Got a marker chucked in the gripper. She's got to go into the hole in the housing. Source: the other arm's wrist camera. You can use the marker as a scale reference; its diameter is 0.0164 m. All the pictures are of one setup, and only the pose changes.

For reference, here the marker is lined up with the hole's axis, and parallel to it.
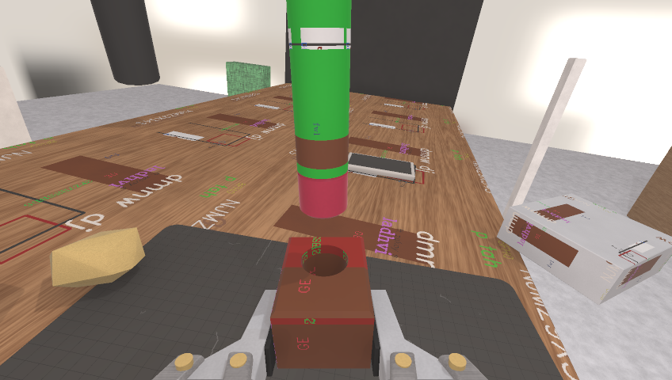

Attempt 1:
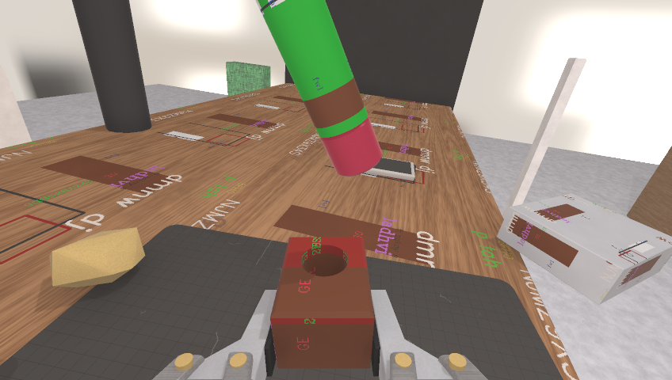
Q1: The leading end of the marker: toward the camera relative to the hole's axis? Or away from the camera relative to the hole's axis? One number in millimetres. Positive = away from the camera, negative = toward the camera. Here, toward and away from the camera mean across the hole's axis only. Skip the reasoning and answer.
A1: 3.6
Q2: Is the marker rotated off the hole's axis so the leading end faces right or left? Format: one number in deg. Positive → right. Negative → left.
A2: 23
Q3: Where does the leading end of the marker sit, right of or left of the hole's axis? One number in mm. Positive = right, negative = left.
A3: 12.2
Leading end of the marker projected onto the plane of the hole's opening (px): (356, 254)
